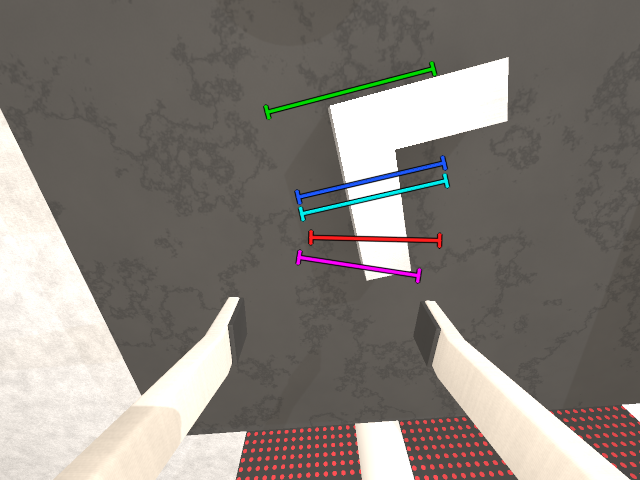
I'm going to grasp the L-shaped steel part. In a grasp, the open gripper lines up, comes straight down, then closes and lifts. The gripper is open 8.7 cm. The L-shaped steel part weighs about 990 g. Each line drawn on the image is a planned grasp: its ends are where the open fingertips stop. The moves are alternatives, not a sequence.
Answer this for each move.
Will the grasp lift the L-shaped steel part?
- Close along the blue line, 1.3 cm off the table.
Yes
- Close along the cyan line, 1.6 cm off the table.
Yes
